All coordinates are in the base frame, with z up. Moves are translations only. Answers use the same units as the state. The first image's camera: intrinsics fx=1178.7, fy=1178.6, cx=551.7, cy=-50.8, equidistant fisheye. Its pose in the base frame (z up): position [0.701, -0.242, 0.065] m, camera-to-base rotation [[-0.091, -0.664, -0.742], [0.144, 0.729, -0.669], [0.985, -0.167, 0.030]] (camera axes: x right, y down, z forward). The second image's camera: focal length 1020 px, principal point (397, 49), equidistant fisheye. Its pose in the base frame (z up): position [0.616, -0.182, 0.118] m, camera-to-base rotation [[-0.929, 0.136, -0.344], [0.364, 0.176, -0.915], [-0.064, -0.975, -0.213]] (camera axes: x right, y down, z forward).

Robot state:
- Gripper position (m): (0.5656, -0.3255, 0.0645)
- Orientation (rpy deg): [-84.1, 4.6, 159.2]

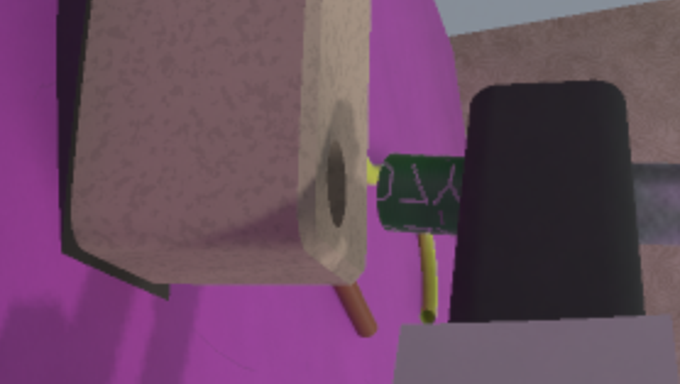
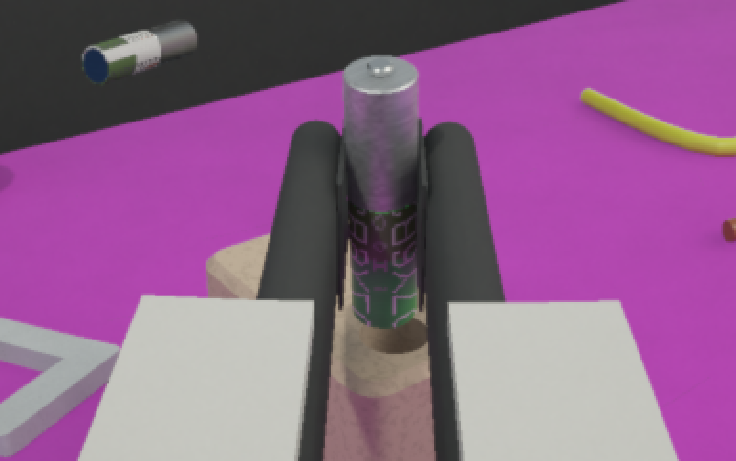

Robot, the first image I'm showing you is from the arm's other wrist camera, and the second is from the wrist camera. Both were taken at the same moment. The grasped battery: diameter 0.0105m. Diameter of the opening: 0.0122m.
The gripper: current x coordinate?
0.5656
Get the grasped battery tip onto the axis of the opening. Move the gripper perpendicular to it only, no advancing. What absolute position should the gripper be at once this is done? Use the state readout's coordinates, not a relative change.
(0.5623, -0.3289, 0.0648)
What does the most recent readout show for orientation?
[-84.1, 4.6, 159.2]
